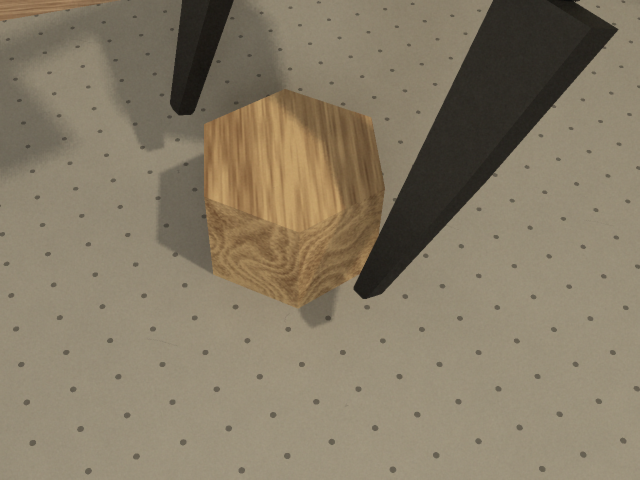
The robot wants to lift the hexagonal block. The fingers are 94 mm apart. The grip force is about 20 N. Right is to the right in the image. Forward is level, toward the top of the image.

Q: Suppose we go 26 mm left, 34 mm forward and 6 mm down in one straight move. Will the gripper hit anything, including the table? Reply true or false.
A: true
